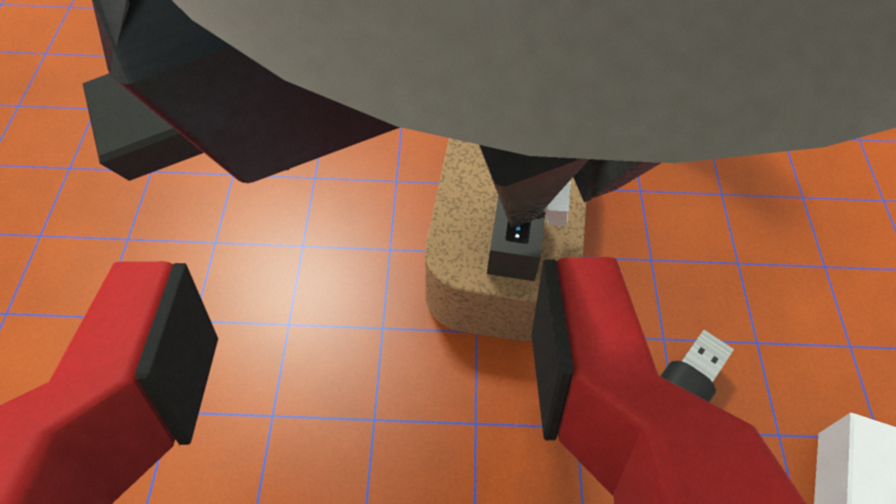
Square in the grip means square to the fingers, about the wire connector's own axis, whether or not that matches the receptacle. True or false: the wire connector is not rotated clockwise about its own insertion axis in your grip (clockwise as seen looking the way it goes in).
False
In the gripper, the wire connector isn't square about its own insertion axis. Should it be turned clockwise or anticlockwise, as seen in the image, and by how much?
anticlockwise, 25.3°
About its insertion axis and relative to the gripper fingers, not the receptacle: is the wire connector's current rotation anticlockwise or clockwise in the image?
clockwise
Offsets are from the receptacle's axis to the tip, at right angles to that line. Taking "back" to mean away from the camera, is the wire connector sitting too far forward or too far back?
too far back
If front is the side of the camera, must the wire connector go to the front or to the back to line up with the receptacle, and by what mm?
To the front, 5.8 mm.
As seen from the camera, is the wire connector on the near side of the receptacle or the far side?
far
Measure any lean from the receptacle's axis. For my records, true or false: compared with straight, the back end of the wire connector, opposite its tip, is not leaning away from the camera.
True
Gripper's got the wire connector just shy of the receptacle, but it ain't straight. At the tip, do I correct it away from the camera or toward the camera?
Toward
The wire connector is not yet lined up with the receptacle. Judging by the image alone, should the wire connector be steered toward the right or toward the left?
Toward the left
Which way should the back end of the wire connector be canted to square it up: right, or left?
It should be canted right.
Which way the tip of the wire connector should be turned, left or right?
It should be turned to the left.
